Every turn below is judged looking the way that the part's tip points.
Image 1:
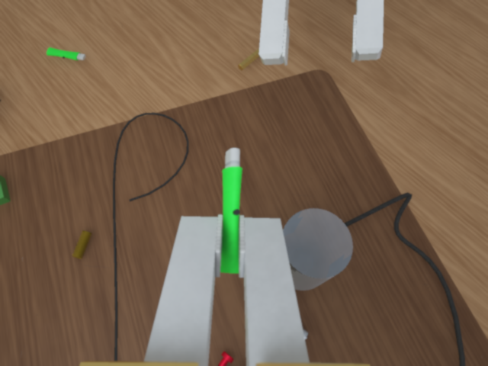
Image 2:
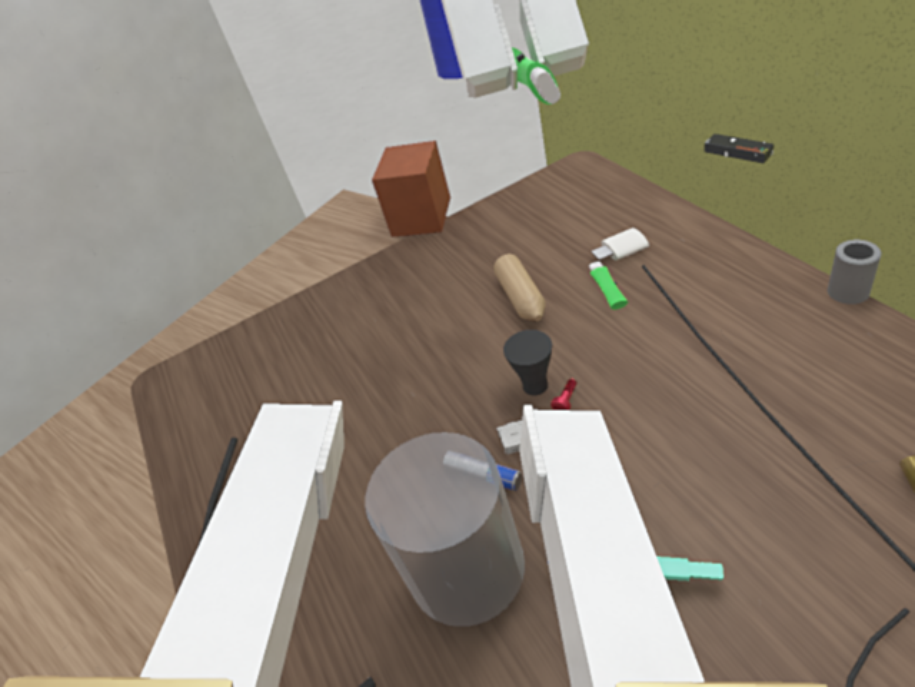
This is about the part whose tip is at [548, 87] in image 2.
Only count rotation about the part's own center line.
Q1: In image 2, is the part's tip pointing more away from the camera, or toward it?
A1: Toward
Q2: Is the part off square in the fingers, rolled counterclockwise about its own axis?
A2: No
